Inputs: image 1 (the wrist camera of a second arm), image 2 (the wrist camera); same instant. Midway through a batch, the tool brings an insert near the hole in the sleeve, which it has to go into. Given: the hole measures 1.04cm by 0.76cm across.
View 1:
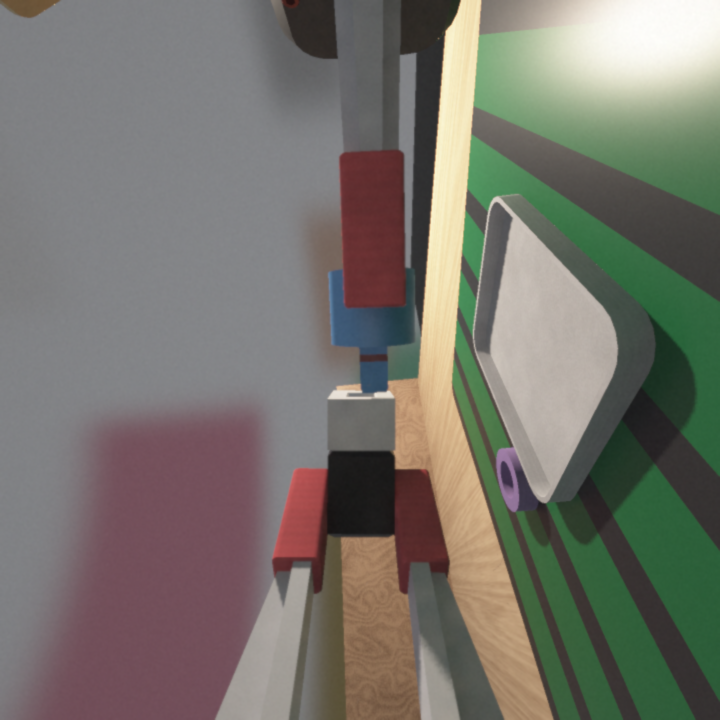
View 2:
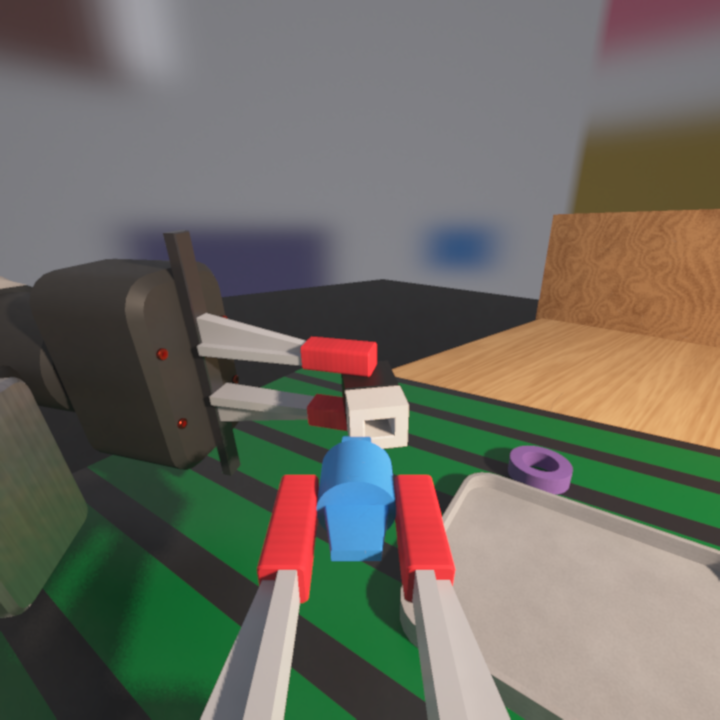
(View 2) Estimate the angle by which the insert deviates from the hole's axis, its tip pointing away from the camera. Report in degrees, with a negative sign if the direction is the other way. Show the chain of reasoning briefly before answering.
Tip at (356, 443)
30 mm back along its center line: (356, 513)
If it were straight, that would be at (370, 514)
The difference has a component of 4.5 px towards the camera
At about 2.63 px/mm, that's 4.5 / 2.63 = 1.7 mm
Its tail end leans asin(1.7 / 30) = 3° that way, so its tip points away from the camera
Answer: 3

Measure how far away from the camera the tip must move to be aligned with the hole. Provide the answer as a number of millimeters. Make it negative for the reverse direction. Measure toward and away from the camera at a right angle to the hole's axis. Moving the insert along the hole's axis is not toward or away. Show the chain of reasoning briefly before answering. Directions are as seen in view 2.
View 2: tip at (356, 443), hole at (379, 428)
View 1: tip at (374, 388), hole at (361, 394)
Let g be the gap along the axis, d the offset away from view 2's camera, and s the offset to the right in view 2
s ≈ -8.8 mm
In view 2 it looks 2.5 mm out along the axis: 0.62 g + 0.79 d + 0.04 s = 2.5
In view 1 it looks 1.5 mm out along the axis: 0.99 g + 0.02 d + 0.11 s = 1.5
Solving: g = 2.5 mm, d = 1.7 mm
Answer: -1.7

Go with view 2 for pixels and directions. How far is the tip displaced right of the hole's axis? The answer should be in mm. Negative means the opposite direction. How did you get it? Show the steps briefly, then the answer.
Tip at (356, 443), hole at (379, 428)
Gap along the axis ≈ 2.5 mm
Pushed straight in, it lands at (355, 439)
Its miss has a component of 25.3 px left
Scale that way ≈ 2.87 px/mm
Offset = 25.3 / 2.87 = 8.8 mm
Answer: -8.8

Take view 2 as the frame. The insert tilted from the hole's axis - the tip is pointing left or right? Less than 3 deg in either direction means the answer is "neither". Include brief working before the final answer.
Tip at (356, 443)
30 mm back along its center line: (356, 513)
If it were straight, that would be at (370, 514)
The difference has a component of 13.3 px left
At about 3.74 px/mm, that's 13.3 / 3.74 = 3.6 mm
Its tail end leans asin(3.6 / 30) = 7° that way, so its tip points right
Answer: Right

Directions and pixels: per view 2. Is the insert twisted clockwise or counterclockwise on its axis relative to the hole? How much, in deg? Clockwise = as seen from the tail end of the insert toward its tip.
2 deg clockwise

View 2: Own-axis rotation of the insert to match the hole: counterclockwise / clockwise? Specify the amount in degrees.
2 deg counterclockwise
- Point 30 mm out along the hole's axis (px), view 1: (362, 288)
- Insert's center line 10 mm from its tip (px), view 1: (373, 350)
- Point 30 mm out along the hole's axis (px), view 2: (399, 494)
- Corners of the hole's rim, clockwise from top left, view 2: (364, 421), (394, 418), (393, 436), (364, 439)
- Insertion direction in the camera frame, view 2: [-0.13, -0.43, 0.89]
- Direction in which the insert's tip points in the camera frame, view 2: [-0.01, -0.41, 0.91]
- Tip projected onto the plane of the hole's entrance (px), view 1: (374, 398)
